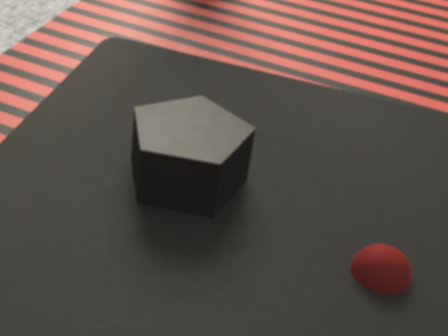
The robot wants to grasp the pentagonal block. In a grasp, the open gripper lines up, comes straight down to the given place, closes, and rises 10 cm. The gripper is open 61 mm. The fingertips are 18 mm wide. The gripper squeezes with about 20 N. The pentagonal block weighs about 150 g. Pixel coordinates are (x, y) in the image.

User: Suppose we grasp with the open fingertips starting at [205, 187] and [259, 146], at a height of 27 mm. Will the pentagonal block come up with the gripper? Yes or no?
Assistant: Yes
